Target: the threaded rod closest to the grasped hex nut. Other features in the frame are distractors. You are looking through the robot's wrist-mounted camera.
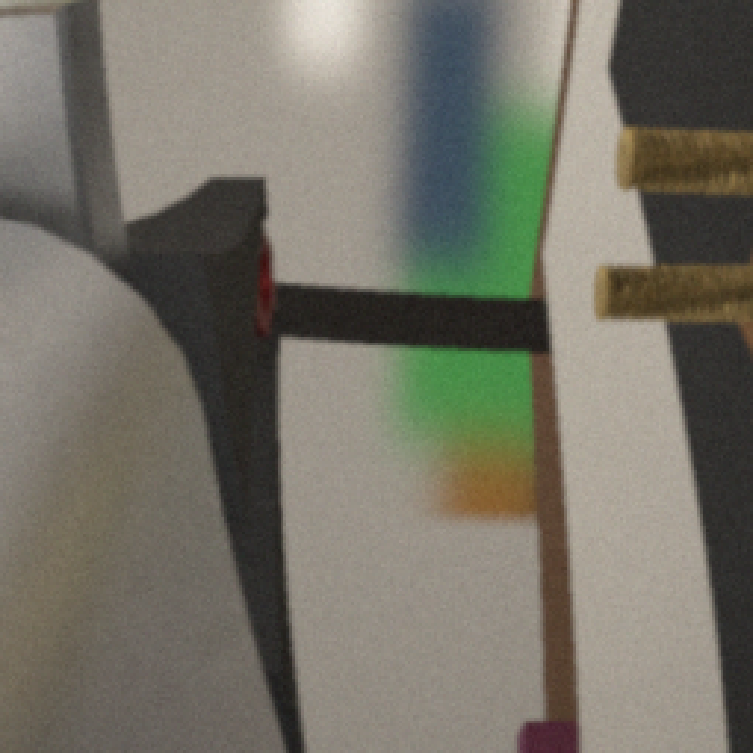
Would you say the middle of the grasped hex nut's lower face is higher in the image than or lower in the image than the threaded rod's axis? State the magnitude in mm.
1 mm lower
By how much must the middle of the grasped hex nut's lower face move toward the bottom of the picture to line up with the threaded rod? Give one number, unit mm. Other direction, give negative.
-1
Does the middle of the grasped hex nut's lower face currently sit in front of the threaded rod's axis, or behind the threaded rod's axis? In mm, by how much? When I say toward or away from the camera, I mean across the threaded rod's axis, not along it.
Hard to tell from this view: probably between 9 mm in front and 2 mm behind. I'd look again from closer, or from another side.
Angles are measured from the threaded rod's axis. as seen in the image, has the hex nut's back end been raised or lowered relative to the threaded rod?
it's been lowered.
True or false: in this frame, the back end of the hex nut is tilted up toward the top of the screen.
False
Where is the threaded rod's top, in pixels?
(598, 292)
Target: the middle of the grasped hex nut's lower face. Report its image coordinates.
(265, 281)
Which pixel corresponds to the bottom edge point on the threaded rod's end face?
(597, 321)
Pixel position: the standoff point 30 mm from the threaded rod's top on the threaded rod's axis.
(416, 284)
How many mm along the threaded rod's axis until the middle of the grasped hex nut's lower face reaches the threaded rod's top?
54 mm
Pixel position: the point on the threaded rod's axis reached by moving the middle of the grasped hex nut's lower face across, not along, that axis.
(270, 273)
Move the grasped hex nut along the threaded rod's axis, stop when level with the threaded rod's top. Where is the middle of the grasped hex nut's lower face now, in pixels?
(602, 301)
